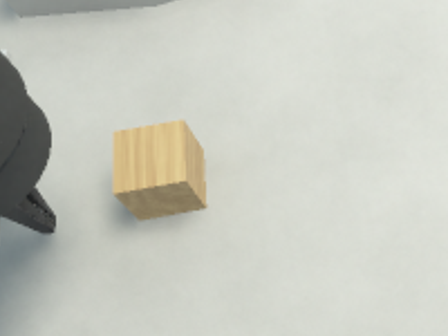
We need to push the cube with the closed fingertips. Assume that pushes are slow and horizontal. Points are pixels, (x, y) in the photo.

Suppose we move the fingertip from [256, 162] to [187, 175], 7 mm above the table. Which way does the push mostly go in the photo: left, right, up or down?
left

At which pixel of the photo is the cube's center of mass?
[161, 170]

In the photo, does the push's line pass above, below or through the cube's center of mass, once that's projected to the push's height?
Through it

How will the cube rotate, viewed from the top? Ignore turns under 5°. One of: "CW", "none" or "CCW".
none
